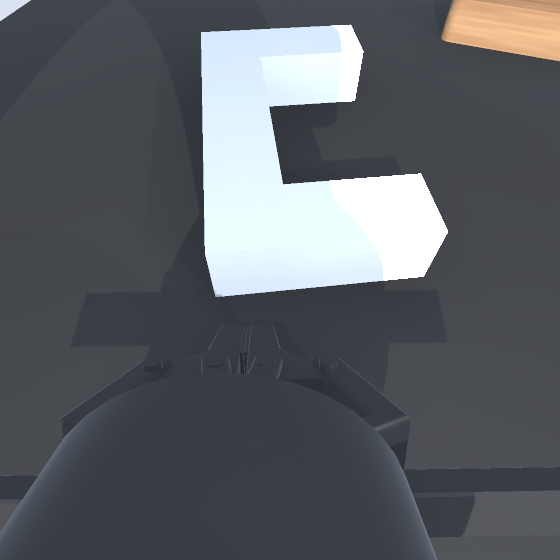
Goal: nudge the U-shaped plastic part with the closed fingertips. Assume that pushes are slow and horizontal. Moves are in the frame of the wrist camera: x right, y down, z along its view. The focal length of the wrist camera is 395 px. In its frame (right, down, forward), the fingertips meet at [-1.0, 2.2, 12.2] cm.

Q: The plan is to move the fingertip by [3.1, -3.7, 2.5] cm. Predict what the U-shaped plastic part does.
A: It slides, and turns counterclockwise by about 10° (seen from above).
